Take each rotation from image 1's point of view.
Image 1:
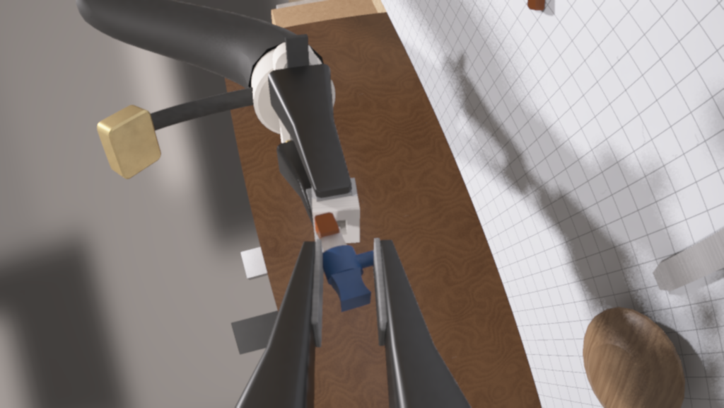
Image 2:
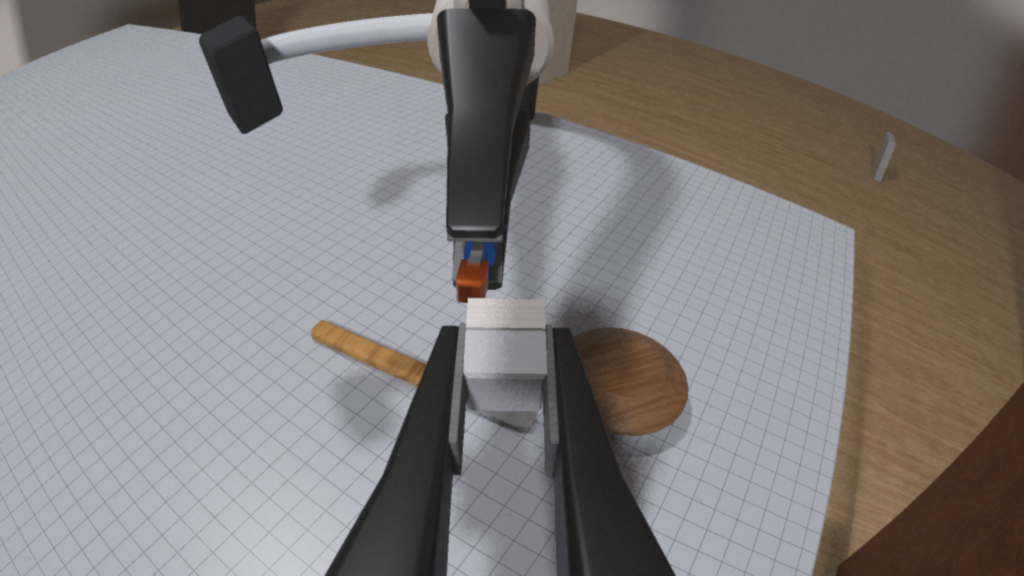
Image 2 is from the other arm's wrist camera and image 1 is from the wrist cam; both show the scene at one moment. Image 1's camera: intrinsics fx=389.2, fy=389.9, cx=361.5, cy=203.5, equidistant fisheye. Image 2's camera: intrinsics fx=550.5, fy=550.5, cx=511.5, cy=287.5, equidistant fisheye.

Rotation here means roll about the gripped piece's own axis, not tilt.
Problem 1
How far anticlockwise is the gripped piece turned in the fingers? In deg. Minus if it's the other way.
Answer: -1
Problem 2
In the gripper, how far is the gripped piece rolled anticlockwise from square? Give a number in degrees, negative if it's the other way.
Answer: -1
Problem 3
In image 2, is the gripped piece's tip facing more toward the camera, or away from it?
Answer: Toward
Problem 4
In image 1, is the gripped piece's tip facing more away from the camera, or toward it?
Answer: Away
